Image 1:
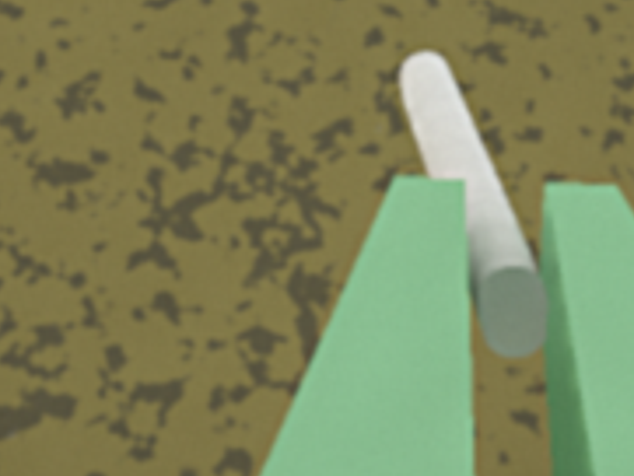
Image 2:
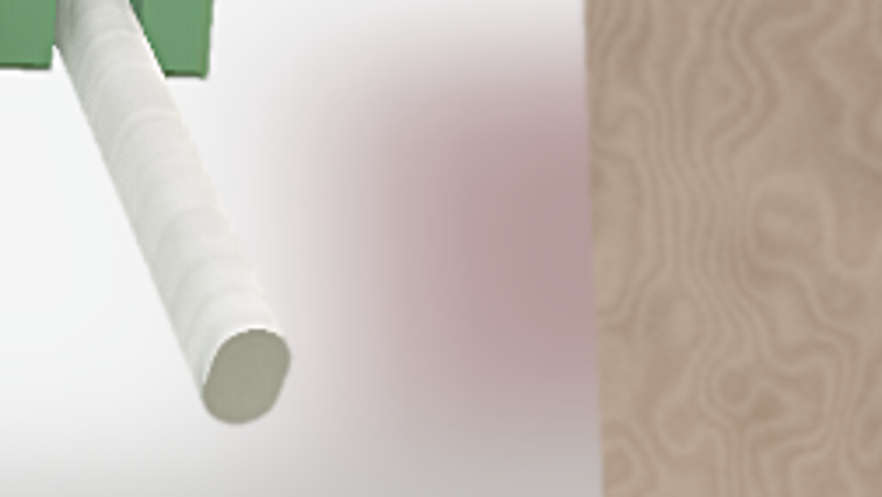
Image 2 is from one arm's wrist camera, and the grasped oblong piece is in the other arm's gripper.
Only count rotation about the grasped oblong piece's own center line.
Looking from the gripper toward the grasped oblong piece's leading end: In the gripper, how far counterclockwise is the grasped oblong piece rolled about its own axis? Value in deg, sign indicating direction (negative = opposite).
13
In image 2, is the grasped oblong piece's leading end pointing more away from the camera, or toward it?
toward
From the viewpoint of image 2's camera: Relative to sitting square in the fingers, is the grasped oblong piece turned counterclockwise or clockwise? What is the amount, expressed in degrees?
clockwise, 13°
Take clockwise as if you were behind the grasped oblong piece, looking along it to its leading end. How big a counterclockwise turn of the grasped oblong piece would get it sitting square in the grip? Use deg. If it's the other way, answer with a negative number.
-13
